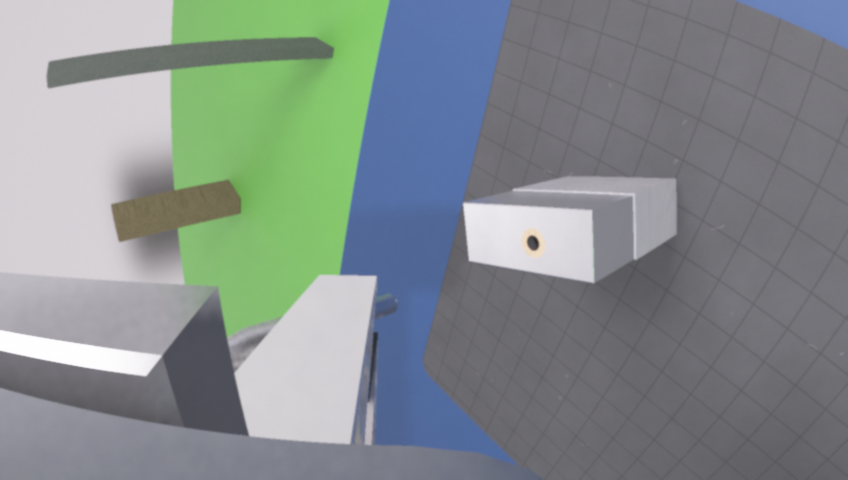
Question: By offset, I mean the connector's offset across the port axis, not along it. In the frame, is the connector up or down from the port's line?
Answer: It's down from the line in the frame.
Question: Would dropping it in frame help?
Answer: No
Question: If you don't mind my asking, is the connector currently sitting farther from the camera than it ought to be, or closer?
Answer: closer
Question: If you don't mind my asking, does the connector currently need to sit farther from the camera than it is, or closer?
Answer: farther
